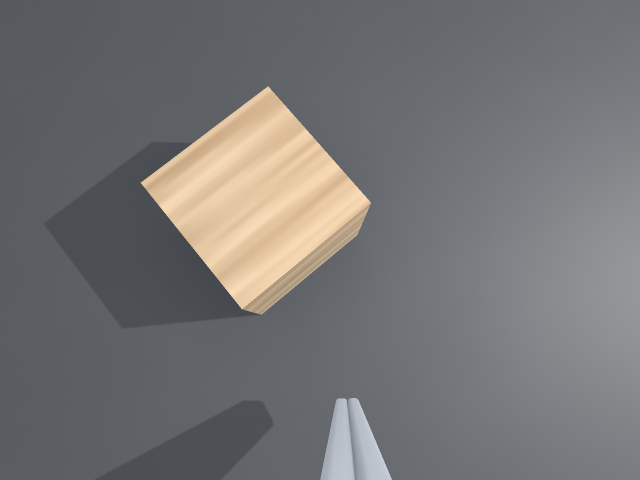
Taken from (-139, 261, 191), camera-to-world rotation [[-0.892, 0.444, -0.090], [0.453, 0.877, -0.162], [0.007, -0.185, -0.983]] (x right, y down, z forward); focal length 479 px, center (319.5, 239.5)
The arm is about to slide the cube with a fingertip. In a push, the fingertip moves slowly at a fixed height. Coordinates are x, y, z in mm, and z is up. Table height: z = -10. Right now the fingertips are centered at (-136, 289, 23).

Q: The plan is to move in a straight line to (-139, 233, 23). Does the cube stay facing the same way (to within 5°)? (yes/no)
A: yes

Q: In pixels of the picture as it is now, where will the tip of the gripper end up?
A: (282, 256)

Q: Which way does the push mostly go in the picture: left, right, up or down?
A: up

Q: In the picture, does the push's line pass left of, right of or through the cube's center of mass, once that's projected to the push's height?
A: Through it

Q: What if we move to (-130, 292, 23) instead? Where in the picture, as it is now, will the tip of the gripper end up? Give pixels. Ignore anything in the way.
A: (337, 426)

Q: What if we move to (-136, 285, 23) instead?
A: (340, 398)
